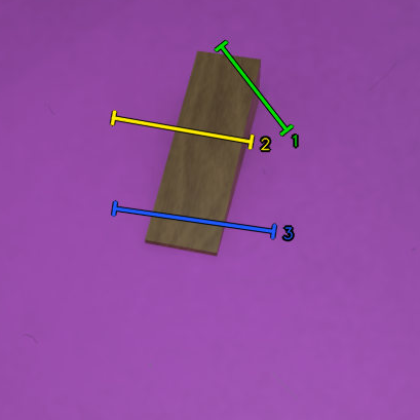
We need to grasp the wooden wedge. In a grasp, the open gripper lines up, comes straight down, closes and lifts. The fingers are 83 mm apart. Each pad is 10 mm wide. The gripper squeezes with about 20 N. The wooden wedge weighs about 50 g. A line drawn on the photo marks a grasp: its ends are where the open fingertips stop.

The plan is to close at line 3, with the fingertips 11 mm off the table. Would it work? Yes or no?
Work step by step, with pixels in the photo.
Open fingertips: (114, 208) and (273, 231)
Way in: clear.
Between the pads: nothing. They close 4 mm short of it.
Answer: No
